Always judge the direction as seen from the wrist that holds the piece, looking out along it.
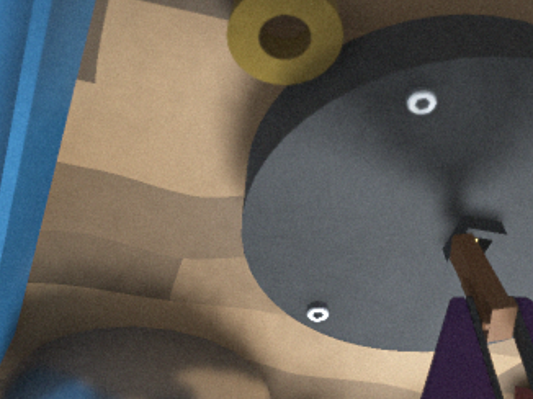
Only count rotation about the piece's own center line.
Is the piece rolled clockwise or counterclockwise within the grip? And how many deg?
1° counterclockwise
